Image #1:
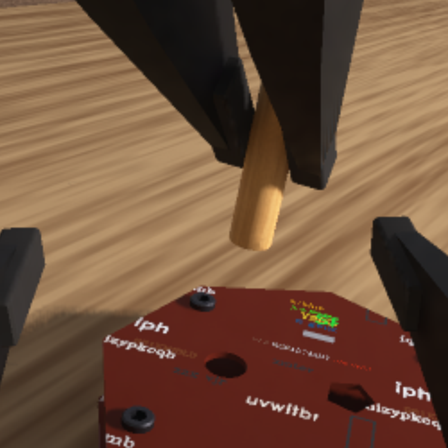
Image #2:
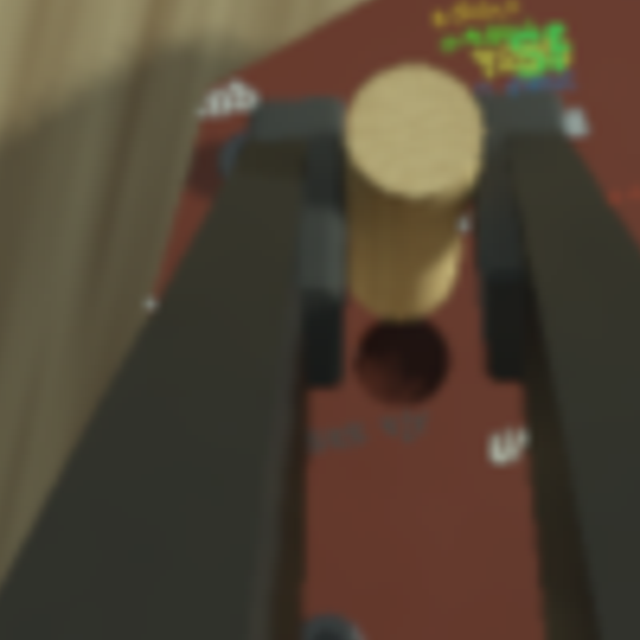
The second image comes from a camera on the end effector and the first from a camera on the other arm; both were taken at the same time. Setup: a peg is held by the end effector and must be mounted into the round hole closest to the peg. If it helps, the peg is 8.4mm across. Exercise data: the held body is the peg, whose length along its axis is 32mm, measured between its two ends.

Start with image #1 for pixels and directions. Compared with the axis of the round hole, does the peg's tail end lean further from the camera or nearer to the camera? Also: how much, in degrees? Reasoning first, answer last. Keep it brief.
If it were straight, the peg would be seen about 64° from end-on
It's seen about 63° from end-on
Its tail end leans 64 - 63 = 1° nearer to the camera, so its lower end points further from the camera
So: nearer, 1 degree
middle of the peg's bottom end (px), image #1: (250,239)
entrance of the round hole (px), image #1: (225,364)
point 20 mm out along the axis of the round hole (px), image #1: (240,283)
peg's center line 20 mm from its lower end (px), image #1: (271,143)
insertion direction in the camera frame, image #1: [-0.16, 0.86, 0.49]
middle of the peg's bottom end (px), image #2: (399,266)
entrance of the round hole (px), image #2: (401,359)
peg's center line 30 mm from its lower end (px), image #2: (413,142)
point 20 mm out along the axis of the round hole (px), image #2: (398,305)
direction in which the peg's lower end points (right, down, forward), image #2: [-0.08, 0.27, 0.96]
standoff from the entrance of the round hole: 29.6 mm
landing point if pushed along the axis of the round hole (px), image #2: (404,351)
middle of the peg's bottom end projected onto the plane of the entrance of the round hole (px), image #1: (228,363)
